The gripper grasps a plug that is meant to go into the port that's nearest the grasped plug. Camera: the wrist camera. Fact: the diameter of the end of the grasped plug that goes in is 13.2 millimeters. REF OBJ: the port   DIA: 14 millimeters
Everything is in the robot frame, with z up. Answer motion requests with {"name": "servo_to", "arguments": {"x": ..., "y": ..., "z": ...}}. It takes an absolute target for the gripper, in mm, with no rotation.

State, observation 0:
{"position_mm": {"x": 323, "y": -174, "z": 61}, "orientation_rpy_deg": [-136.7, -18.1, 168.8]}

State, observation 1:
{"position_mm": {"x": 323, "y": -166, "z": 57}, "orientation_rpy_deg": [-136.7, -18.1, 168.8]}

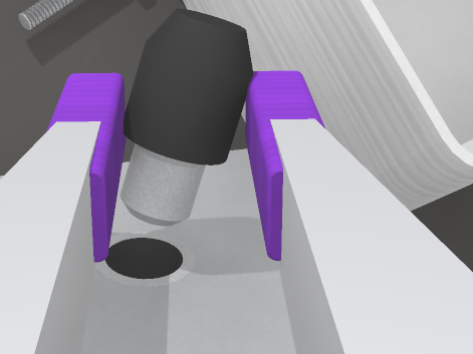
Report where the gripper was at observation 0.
{"x": 323, "y": -174, "z": 61}

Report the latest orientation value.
[-136.7, -18.1, 168.8]

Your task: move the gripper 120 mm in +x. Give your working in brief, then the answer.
Now at {"x": 323, "y": -166, "z": 57}
Move by {"x": 120, "y": 0, "z": 0}
x: 323 + 120 = 443
y: -166 + 0 = -166
z: 57 + 0 = 57
So: {"name": "servo_to", "arguments": {"x": 443, "y": -166, "z": 57}}
